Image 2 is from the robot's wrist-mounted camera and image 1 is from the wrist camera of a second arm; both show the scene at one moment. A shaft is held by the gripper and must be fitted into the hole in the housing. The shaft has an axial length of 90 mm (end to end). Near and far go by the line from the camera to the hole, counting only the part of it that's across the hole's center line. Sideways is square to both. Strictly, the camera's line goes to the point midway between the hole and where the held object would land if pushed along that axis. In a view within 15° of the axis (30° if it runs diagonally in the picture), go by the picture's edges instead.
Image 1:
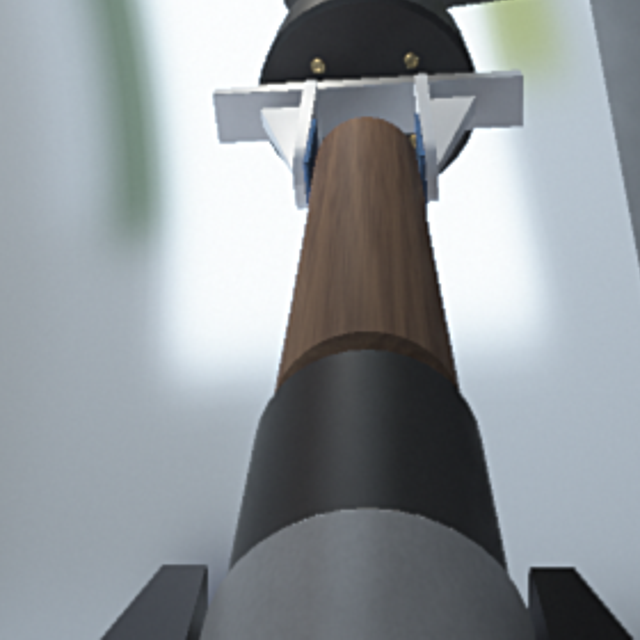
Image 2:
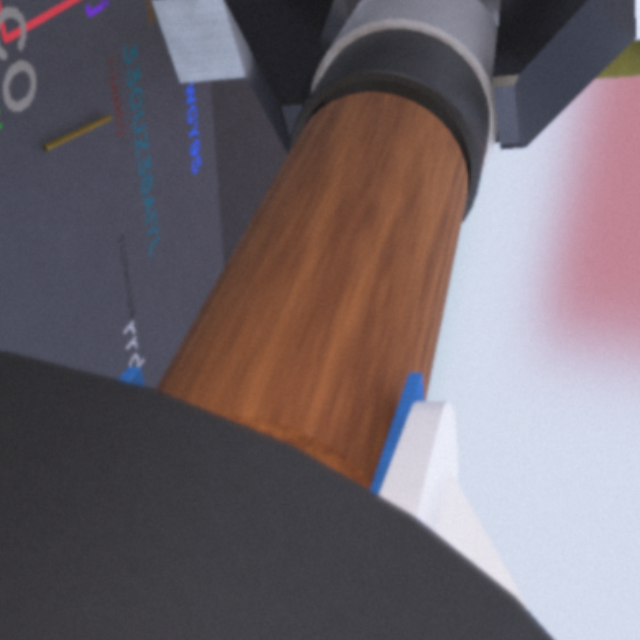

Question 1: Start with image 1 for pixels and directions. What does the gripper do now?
It's lined up and straight, so push it straight in.

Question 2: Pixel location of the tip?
(367, 419)

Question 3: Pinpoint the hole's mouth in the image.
(368, 451)

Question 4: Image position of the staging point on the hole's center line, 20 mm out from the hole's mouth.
(368, 352)

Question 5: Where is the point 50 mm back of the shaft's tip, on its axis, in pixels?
(367, 241)

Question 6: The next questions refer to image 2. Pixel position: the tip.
(379, 181)

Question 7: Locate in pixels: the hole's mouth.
(384, 169)

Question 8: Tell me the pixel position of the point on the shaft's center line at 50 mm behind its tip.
(323, 332)

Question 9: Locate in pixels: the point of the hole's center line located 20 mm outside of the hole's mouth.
(365, 217)

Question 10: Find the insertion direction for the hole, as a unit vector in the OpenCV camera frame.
[0.09, -0.63, 0.77]

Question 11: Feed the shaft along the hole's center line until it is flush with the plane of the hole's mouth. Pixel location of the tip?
(384, 168)

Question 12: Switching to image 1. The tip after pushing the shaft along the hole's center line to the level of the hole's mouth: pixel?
(367, 451)
